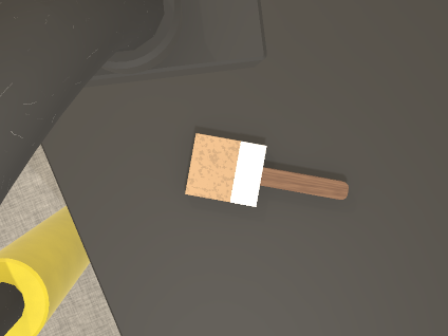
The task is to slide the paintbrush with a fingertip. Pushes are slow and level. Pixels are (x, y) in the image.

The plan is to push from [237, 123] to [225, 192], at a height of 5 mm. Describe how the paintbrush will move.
It slides, and turns counterclockwise by about 35° (seen from above).

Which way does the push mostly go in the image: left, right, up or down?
down
